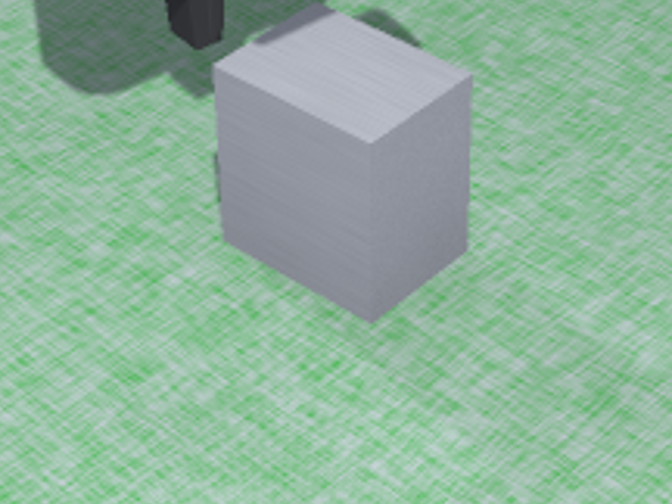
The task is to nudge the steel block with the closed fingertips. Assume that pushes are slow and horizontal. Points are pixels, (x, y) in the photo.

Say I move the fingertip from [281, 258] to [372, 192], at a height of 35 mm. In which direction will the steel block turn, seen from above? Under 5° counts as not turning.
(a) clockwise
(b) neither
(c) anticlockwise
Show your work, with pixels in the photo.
In the photo, it goes mostly right.
The center of mass is at [343, 160].
The push's line passes below the center of mass.
Pushing right, below the center of mass, turns it counterclockwise.
Answer: c
